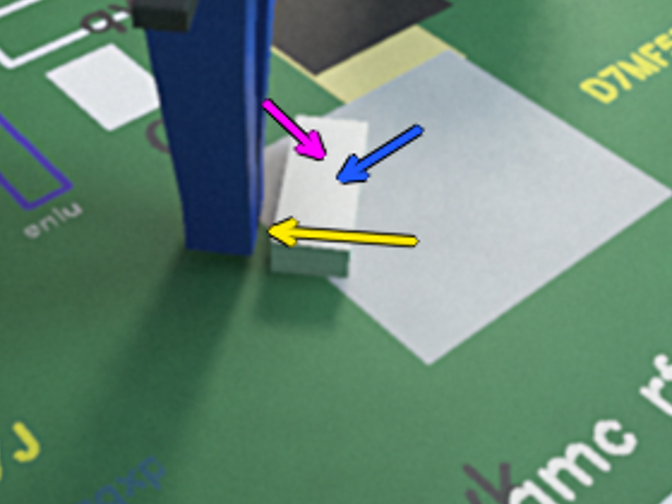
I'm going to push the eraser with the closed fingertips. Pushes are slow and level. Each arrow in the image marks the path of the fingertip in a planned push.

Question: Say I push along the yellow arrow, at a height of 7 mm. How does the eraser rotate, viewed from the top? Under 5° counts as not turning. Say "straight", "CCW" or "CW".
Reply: CW

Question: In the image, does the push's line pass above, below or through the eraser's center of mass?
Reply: Below it

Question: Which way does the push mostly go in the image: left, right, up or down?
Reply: left

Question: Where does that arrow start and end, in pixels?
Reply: From (413, 241) to (273, 231)
